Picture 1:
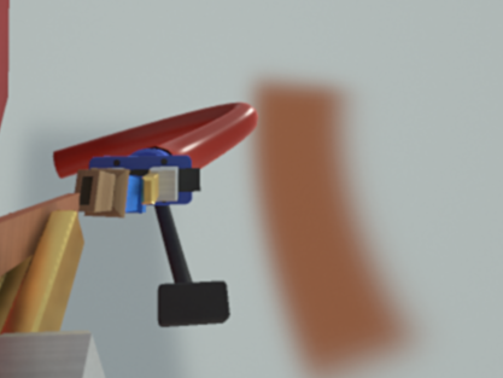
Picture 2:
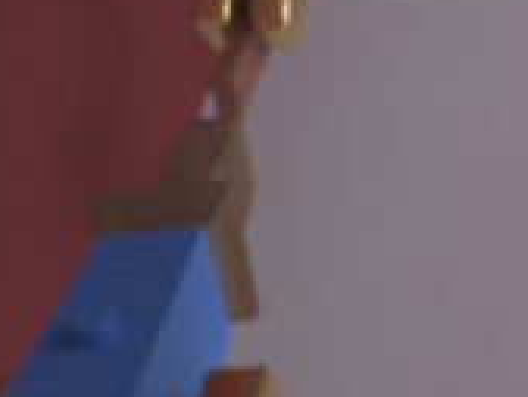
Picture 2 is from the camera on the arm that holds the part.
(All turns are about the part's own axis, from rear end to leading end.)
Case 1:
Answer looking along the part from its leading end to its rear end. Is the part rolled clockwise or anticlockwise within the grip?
clockwise
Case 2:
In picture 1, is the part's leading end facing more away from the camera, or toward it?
toward
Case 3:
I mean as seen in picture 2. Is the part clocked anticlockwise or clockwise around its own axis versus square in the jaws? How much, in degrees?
4° anticlockwise
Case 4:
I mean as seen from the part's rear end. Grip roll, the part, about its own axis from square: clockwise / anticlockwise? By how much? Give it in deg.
4° anticlockwise
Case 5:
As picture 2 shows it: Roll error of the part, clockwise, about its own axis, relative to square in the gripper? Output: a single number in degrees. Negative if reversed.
-4
